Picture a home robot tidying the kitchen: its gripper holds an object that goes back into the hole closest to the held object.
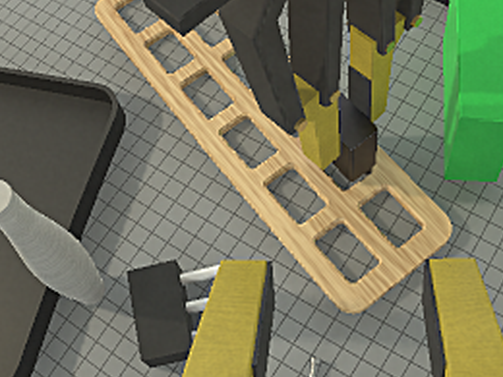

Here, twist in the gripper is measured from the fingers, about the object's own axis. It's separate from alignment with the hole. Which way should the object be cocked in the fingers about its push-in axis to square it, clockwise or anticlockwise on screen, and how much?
anticlockwise, 8°
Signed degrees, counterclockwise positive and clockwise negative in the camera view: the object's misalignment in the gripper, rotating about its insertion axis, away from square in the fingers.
-8°
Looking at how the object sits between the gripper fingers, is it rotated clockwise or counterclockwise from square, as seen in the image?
Clockwise
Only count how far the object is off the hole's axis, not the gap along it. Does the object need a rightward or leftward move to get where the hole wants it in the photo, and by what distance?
Leftward, 2.7 mm
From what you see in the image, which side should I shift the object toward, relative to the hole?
The left
